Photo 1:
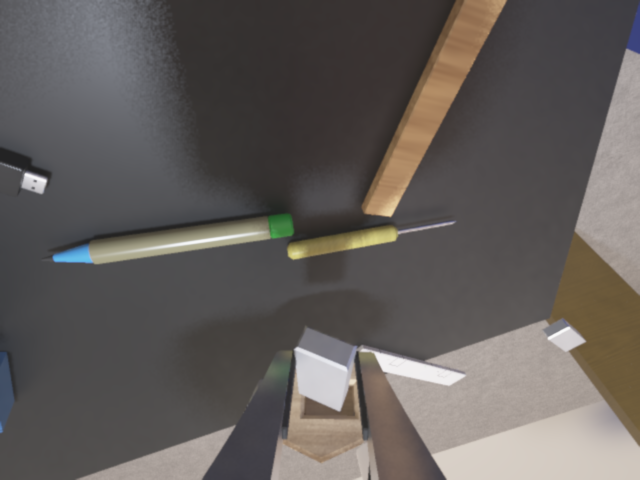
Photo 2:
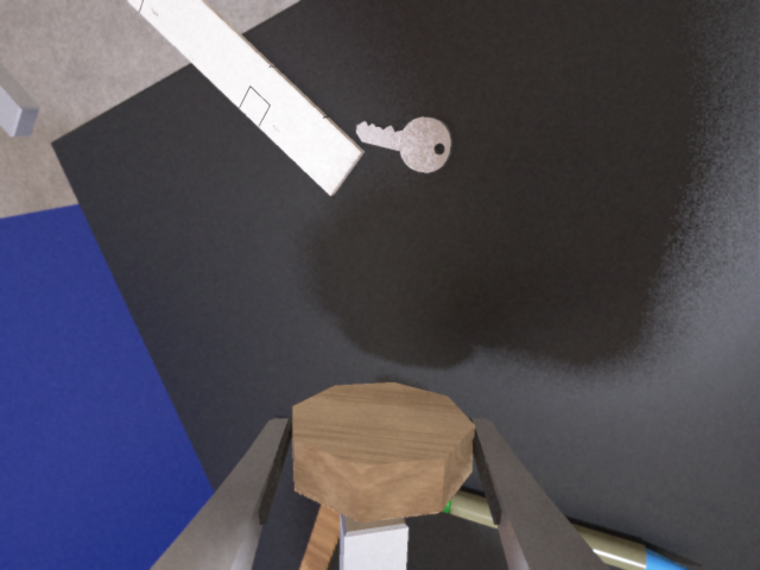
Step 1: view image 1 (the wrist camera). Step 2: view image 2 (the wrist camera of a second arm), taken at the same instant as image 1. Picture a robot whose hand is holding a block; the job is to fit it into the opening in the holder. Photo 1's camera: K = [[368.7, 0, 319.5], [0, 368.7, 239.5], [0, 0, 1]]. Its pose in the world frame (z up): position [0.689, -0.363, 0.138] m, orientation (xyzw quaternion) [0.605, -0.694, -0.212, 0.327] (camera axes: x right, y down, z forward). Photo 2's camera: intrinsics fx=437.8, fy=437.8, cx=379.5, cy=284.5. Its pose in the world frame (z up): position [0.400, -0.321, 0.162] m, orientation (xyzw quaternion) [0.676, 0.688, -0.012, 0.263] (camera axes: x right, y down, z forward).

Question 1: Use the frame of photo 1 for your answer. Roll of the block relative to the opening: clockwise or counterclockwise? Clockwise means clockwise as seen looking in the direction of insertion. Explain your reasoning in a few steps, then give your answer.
Across its tip, its midline runs from (305, 384) to (341, 400)
Matched to the opening, that would run from (303, 392) to (343, 392)
So it's rolled about 22° clockwise
Answer: Clockwise
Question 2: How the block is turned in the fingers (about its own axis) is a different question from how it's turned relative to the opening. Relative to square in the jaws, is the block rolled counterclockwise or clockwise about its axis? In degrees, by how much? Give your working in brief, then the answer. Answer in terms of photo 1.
Across its tip, its midline runs from (305, 384) to (341, 400)
Square in the fingers, that would run from (303, 392) to (343, 392)
So it's rolled about 22° clockwise
Answer: 22° clockwise
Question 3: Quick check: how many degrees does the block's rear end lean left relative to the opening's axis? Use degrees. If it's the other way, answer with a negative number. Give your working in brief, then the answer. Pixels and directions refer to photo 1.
Tip at (323, 392)
50 mm back along its center line: (325, 348)
If it were straight, that would be at (322, 365)
The difference has a component of 2.9 px right
At about 2.82 px/mm, that's 2.9 / 2.82 = 1.0 mm
Its rear end leans asin(1.0 / 50) = 1° that way, so its tip points left
Answer: -1
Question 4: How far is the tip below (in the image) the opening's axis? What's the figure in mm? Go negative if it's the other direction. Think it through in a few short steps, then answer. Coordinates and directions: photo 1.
Tip at (323, 392), opening at (329, 398)
Gap along the axis ≈ 17.3 mm
Pushed straight in, it lands at (323, 398)
Its miss has a component of 0.2 px down in the image
Scale that way ≈ 2.13 px/mm
Offset = 0.2 / 2.13 = 0.1 mm
Answer: +0.1
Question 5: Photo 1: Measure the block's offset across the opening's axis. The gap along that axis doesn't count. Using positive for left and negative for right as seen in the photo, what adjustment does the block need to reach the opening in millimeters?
-3.0 mm
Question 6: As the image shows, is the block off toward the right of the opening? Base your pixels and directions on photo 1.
No
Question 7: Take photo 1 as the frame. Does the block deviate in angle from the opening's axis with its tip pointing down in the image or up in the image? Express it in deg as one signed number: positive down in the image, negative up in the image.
+7
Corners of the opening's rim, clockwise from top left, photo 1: (305, 382), (354, 383), (355, 415), (304, 414)
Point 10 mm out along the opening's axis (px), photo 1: (329, 395)
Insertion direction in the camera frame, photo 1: [0.01, 0.54, 0.84]
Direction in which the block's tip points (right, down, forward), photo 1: [-0.01, 0.63, 0.78]
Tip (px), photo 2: (373, 517)
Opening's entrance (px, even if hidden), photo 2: (365, 466)
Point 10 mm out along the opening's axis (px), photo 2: (365, 495)
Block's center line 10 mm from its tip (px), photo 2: (372, 542)
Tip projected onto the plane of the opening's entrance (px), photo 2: (375, 467)
